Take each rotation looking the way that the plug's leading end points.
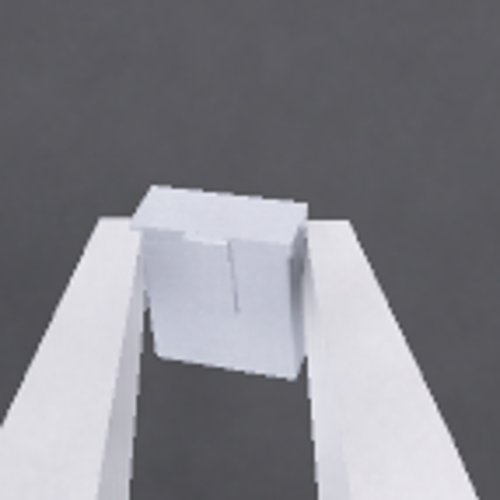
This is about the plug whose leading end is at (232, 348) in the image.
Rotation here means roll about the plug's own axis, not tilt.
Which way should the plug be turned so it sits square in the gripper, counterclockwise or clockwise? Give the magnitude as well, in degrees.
Counterclockwise, 18°
